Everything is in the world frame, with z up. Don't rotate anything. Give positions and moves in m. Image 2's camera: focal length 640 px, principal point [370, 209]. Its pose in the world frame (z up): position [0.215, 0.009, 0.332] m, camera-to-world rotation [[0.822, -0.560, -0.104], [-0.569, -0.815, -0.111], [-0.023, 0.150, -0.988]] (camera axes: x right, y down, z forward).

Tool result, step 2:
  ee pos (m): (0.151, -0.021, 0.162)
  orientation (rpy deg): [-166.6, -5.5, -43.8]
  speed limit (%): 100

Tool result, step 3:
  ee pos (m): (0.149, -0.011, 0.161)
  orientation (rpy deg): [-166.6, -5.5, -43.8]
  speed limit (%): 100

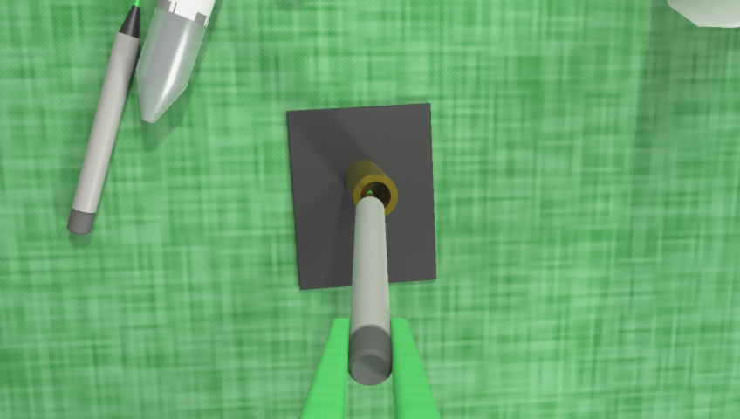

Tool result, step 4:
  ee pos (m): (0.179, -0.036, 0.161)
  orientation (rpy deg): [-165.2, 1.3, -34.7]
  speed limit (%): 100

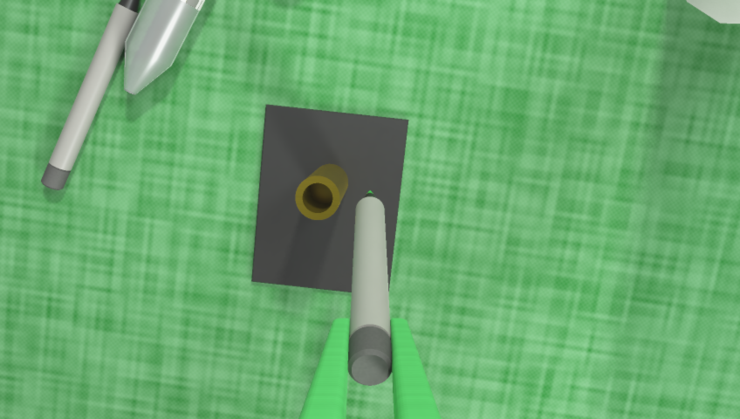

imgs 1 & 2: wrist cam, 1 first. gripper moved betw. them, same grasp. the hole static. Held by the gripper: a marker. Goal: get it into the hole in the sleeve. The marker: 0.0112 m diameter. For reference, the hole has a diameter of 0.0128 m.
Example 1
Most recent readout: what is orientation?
[-165.2, 1.3, -34.7]
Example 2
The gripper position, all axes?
(0.179, -0.036, 0.161)
